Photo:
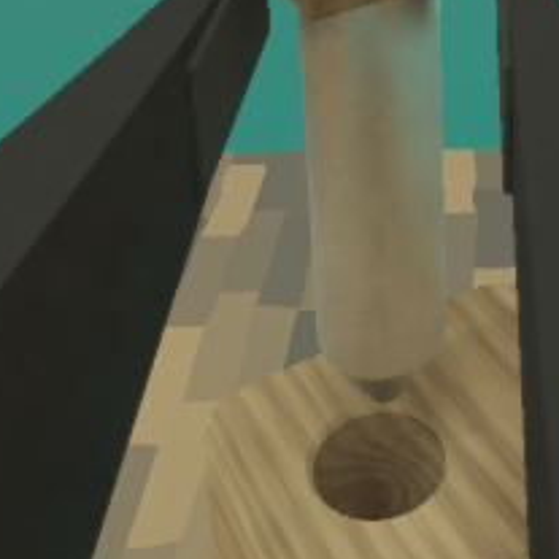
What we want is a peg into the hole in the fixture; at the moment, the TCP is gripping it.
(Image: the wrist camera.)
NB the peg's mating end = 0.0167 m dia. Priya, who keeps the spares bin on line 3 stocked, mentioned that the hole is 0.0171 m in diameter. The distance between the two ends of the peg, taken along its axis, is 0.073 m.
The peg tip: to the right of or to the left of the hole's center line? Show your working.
Bottom at (384, 390), hole at (379, 457)
Gap along the axis ≈ 5.4 mm
Pushed straight in, it lands at (385, 425)
Its miss has a component of 7.5 px right
Scale that way ≈ 7.71 px/mm
Offset = 7.5 / 7.71 = 1.0 mm
Answer: Right

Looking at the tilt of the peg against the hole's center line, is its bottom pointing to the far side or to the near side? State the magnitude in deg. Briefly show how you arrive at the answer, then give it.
If it were straight, the peg would be seen about 49° from end-on
It's seen about 45° from end-on
Its top leans 49 - 45 = 4° to the near side, so its bottom points to the far side
Answer: 4° to the far side

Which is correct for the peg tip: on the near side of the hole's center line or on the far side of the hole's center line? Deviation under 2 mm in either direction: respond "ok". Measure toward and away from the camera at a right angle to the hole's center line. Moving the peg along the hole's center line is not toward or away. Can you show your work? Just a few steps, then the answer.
Bottom at (384, 390), hole at (379, 457)
Gap along the axis ≈ 5.4 mm
Pushed straight in, it lands at (385, 425)
Its miss has a component of 31.3 px to the far side
Scale that way ≈ 6.06 px/mm
Offset = 31.3 / 6.06 = 5.2 mm
Answer: Far side
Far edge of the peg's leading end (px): (384, 377)
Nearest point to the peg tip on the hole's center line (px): (378, 421)
